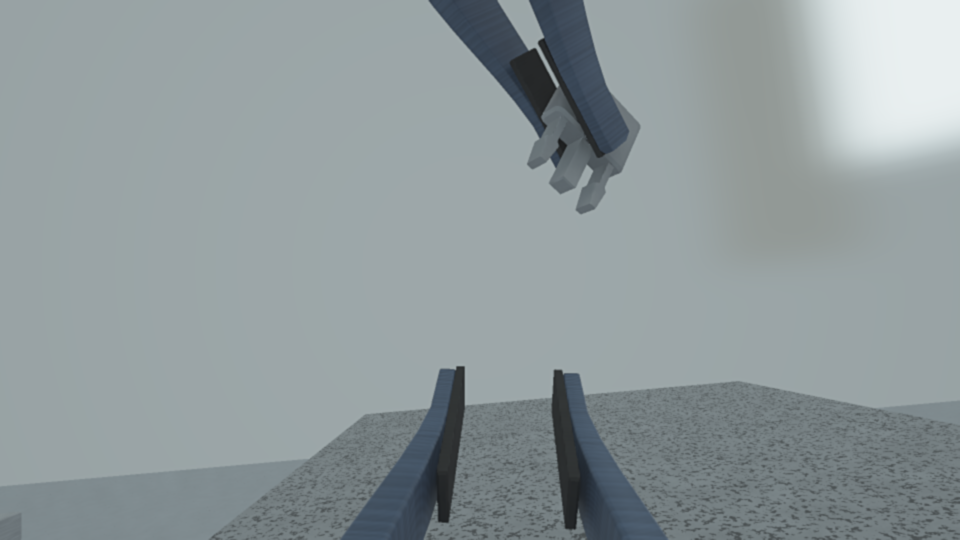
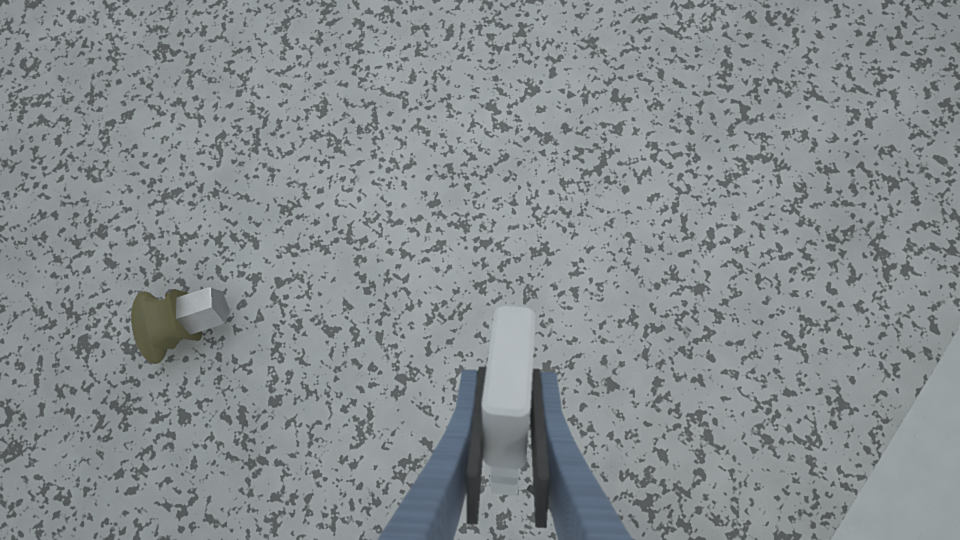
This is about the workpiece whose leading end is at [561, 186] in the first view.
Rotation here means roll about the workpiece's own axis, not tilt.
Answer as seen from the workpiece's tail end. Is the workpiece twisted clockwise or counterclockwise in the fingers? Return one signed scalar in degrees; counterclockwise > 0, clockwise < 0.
-4
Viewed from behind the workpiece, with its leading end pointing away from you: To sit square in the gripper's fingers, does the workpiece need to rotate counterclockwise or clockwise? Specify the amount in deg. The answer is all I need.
4 degrees counterclockwise
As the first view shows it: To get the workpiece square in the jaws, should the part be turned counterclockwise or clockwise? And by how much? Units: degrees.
4 degrees clockwise
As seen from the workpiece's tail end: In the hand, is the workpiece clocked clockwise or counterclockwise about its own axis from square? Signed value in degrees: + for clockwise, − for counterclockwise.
+4
